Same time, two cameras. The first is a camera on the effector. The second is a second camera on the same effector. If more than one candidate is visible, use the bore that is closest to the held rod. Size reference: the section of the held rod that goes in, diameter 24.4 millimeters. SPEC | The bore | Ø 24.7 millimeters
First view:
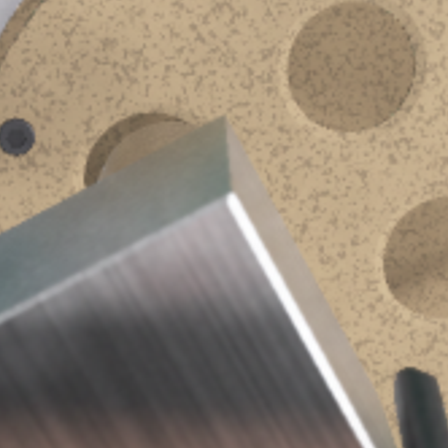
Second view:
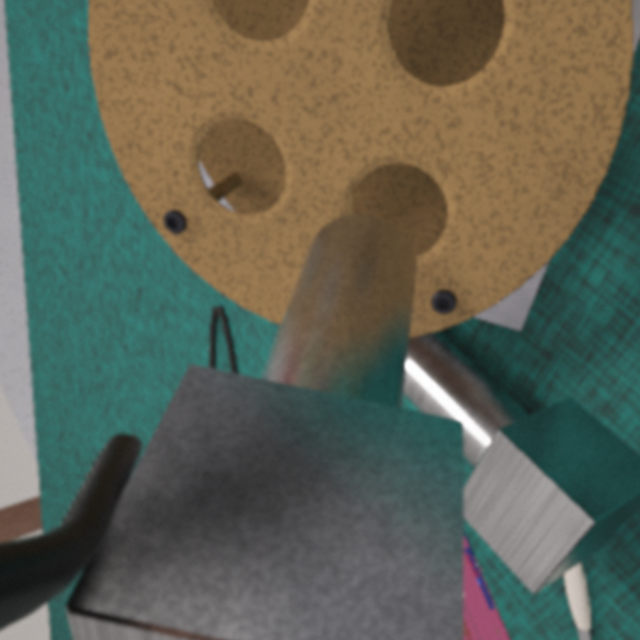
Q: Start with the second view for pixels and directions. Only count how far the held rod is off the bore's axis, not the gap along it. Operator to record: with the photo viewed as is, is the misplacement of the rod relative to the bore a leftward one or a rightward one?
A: Leftward
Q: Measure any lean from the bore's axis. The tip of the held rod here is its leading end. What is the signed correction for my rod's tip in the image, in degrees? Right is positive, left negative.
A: 8°
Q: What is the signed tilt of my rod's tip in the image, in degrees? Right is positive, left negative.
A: -8°
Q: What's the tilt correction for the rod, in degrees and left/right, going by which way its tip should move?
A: 8° right
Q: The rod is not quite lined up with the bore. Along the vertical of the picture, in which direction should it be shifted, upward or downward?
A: Upward
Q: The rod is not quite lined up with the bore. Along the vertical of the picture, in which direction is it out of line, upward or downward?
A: Downward
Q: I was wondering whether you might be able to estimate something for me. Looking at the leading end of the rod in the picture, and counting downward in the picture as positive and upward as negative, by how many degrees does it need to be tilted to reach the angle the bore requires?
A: +6°
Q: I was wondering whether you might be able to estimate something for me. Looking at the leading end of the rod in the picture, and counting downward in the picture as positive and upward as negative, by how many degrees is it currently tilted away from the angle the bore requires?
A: -6°
